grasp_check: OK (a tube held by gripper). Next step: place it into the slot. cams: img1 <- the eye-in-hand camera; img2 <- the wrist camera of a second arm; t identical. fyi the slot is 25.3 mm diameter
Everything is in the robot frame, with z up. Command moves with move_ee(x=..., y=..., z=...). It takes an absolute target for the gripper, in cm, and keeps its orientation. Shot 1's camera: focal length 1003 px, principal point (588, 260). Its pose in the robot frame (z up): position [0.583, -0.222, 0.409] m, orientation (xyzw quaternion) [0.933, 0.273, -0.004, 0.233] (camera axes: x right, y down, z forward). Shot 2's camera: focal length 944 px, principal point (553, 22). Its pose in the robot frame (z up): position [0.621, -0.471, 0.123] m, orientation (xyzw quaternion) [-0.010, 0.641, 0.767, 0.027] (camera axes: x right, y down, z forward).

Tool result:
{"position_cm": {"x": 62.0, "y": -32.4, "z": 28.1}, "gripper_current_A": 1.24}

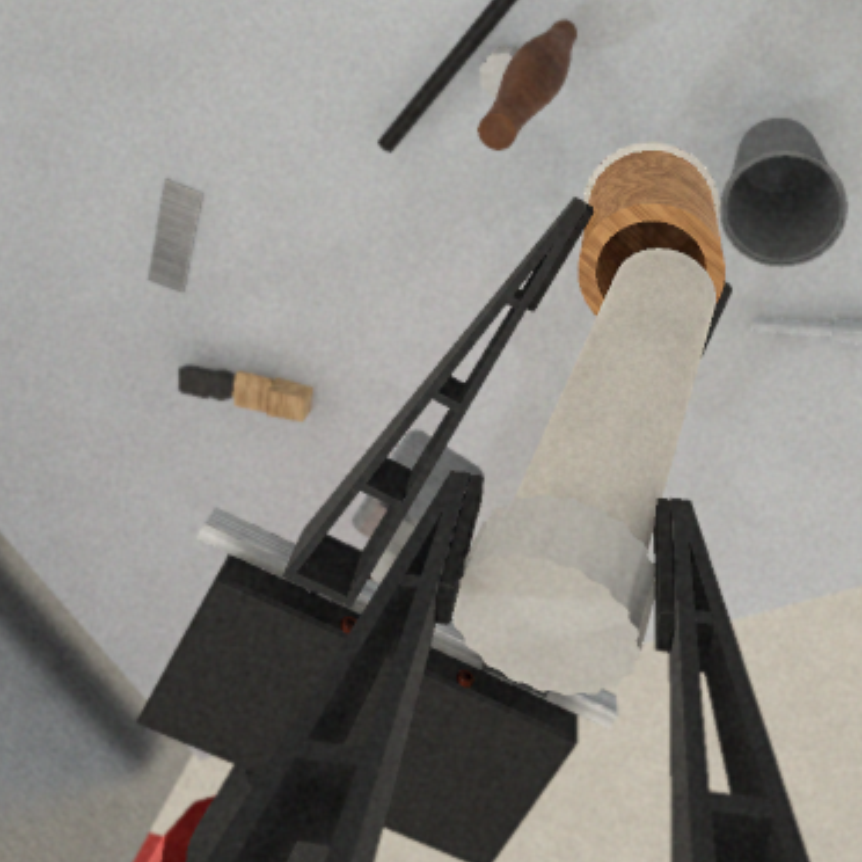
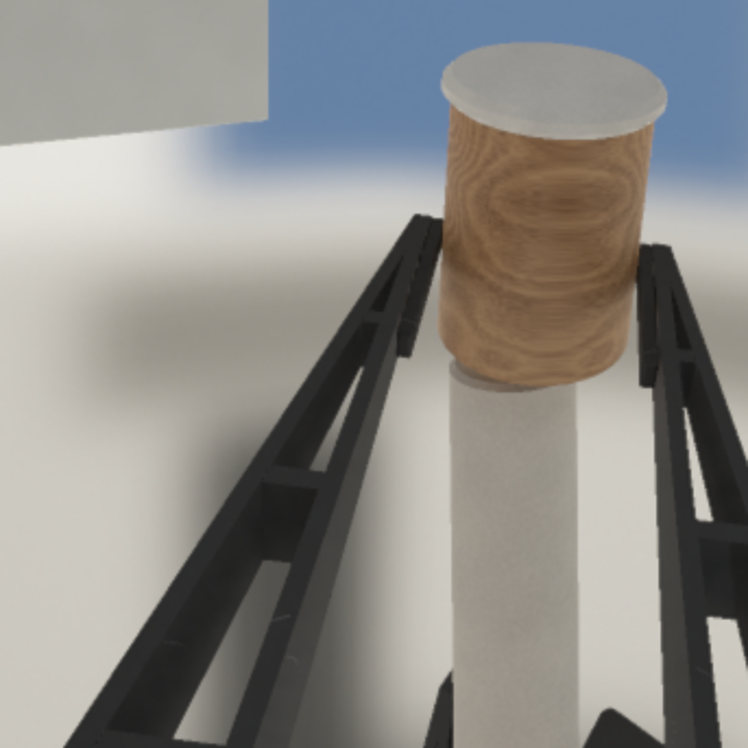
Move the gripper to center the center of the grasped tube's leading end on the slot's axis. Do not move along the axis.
move_ee(x=61.7, y=-32.5, z=28.1)

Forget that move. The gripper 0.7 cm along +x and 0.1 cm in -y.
move_ee(x=62.7, y=-32.5, z=28.1)

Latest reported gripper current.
1.24 A
